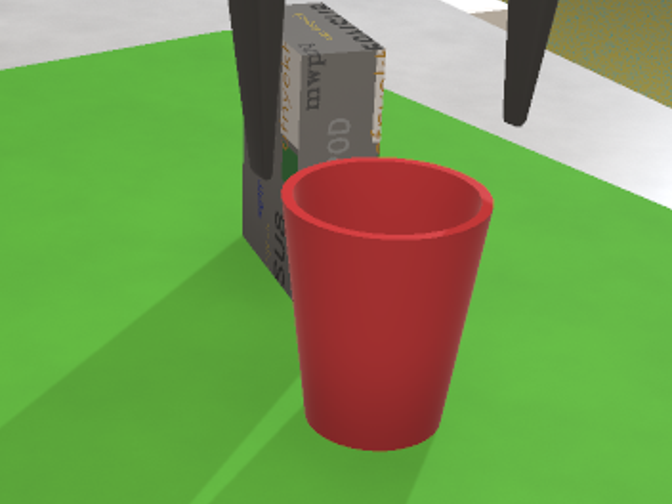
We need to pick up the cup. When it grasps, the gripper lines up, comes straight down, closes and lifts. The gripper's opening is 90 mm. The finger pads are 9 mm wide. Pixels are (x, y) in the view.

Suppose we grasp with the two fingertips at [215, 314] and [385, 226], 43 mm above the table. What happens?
It slips out as the fingers close.
